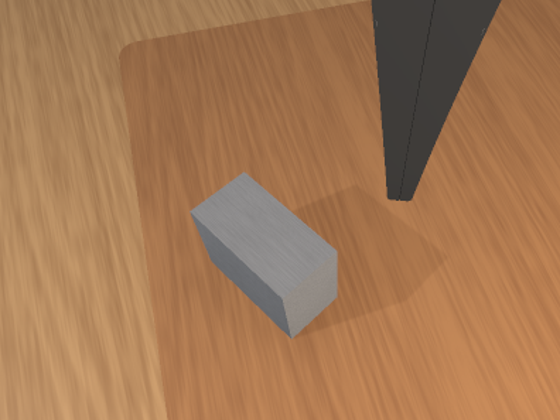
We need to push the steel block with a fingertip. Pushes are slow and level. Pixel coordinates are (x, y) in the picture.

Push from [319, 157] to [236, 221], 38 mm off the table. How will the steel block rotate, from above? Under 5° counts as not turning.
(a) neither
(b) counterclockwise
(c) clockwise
b
